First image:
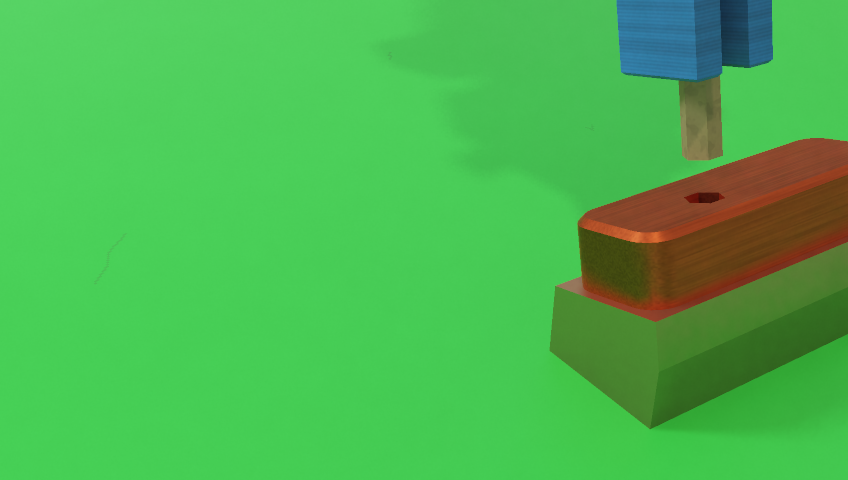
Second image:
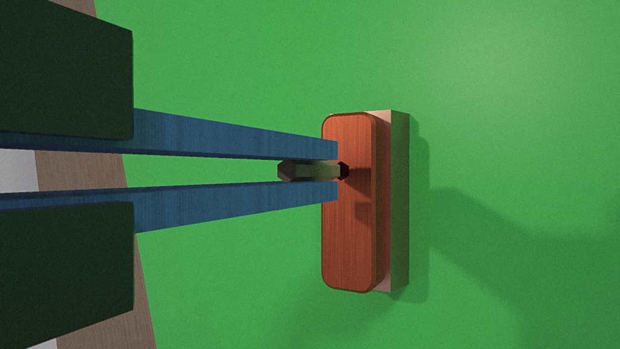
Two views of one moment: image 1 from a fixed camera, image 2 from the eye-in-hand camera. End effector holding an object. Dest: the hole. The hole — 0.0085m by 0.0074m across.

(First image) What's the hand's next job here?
It's lined up and straight, so guide it straight in.
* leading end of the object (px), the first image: (702, 155)
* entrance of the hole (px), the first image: (704, 197)
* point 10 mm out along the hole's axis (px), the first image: (702, 150)
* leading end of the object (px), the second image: (332, 170)
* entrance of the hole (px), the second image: (340, 170)
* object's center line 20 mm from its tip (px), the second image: (308, 170)
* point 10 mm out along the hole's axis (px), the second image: (331, 170)
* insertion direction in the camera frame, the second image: [0.47, -0.01, 0.88]
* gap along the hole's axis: 0.89 cm
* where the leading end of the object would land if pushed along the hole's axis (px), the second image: (340, 170)
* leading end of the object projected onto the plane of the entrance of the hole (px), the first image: (704, 197)

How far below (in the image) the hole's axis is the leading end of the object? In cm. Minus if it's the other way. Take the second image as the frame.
-0.01

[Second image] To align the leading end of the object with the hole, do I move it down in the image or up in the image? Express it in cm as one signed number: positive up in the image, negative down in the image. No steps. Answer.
-0.01
